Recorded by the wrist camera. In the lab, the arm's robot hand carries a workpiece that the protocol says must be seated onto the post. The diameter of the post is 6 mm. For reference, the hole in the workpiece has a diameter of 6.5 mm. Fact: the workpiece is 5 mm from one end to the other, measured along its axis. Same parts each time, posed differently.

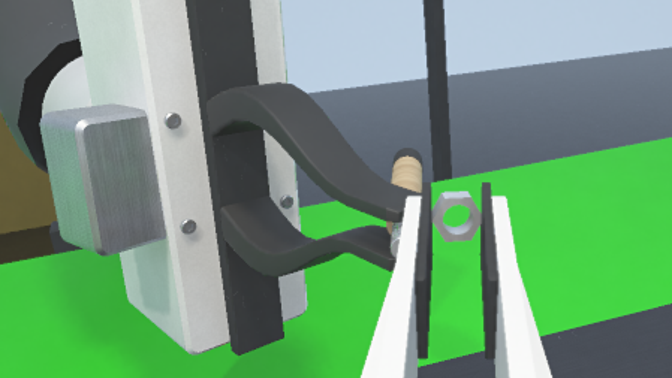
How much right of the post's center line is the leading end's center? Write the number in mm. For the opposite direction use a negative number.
11.7
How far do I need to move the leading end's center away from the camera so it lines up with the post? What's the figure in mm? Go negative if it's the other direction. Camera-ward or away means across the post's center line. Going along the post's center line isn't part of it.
9.5
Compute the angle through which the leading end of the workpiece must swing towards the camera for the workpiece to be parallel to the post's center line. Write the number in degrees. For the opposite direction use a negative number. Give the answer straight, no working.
2
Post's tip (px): [403, 249]

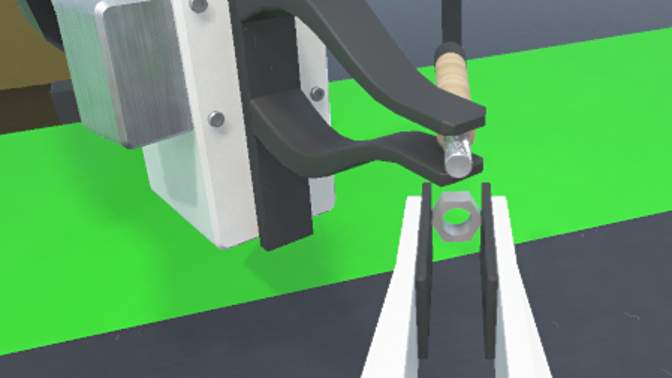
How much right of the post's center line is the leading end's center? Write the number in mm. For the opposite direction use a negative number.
-1.4
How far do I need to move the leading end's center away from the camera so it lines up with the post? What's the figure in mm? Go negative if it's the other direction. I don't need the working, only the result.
-10.1
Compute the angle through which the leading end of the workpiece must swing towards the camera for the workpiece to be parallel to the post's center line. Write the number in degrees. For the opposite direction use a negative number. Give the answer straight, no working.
2
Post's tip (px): [458, 166]

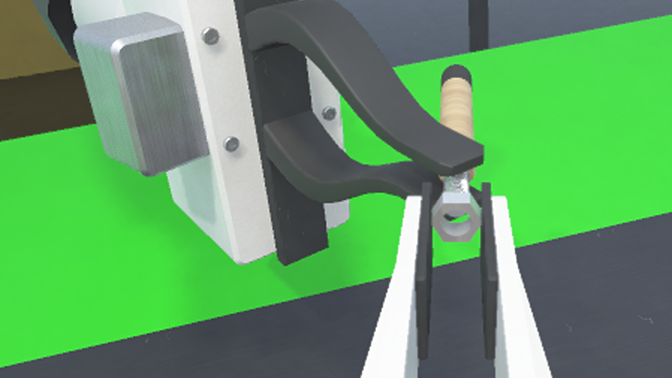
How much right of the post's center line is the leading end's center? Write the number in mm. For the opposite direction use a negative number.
0.0
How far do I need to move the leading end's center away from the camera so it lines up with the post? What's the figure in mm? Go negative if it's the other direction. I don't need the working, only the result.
0.0
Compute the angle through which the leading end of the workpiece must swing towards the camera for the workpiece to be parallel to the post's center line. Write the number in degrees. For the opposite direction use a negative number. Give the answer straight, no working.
0
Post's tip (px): [456, 206]

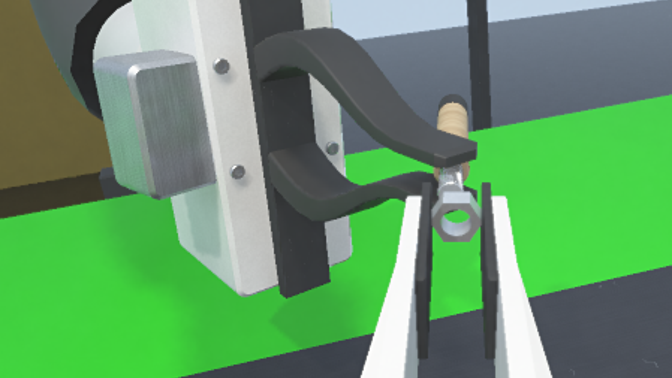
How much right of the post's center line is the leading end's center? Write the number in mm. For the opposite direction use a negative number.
1.5
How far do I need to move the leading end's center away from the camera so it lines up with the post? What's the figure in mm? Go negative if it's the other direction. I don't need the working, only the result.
-0.5
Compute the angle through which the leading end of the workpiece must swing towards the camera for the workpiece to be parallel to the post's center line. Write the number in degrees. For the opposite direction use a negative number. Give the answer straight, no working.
-8
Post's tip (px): [450, 194]

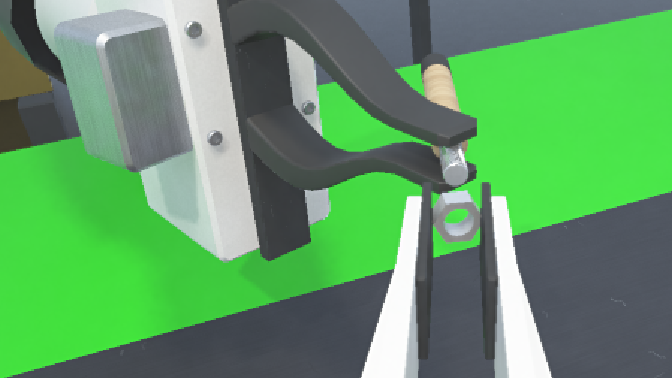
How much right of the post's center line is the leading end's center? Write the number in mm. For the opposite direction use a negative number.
-1.8
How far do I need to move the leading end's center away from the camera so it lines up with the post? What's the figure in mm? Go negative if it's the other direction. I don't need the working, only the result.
-2.9
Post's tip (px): [455, 175]

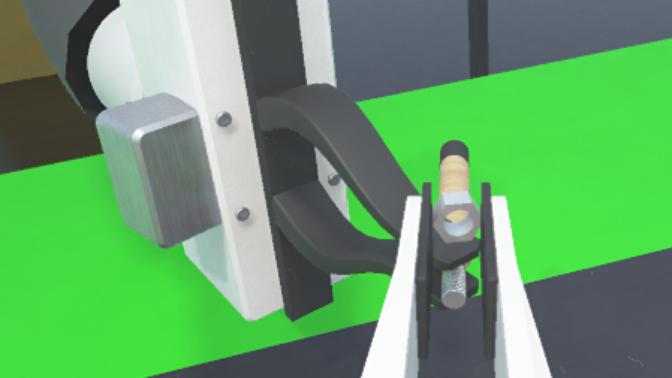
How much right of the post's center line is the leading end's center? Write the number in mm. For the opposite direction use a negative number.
0.1
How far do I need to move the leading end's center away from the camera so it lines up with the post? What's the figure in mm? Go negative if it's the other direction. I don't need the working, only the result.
25.8
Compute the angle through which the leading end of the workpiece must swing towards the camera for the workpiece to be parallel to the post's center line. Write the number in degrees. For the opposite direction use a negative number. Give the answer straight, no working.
-1
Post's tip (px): [453, 299]

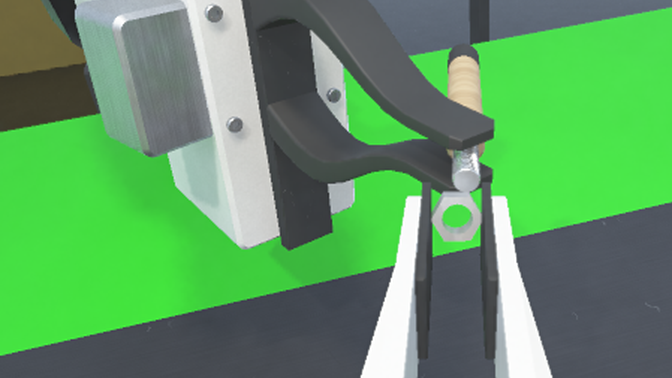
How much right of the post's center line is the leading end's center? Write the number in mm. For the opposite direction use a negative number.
-2.4
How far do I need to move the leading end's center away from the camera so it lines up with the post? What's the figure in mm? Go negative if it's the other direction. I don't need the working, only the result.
-7.1
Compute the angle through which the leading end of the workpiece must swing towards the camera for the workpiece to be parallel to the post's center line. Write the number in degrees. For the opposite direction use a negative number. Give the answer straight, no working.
17
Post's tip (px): [466, 181]

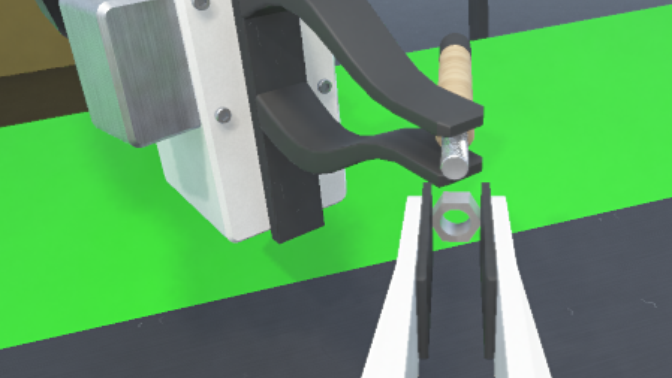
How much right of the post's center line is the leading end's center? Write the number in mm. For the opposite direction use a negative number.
0.5
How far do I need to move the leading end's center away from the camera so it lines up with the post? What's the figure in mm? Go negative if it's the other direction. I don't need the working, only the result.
-10.2
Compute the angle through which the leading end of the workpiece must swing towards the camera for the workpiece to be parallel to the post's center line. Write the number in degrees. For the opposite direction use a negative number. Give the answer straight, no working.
1
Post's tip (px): [454, 168]
